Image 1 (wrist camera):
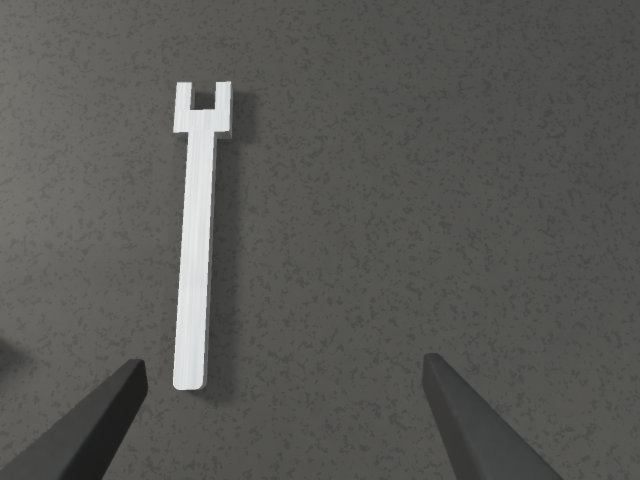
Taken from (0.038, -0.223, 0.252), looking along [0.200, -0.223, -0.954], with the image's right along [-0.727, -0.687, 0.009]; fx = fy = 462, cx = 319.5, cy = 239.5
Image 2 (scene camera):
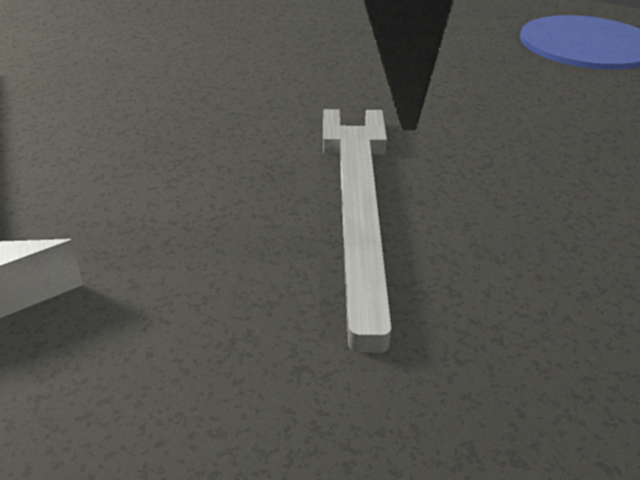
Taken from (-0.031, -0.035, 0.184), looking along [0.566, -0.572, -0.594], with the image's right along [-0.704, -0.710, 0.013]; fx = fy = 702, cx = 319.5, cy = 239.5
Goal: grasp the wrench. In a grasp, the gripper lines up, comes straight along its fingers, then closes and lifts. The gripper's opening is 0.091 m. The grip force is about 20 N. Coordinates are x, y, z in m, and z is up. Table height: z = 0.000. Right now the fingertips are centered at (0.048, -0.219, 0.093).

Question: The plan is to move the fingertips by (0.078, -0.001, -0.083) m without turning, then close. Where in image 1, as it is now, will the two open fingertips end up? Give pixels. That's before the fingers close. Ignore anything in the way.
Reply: (106, 271) and (277, 268)

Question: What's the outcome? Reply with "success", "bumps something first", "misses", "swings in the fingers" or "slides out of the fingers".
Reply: success
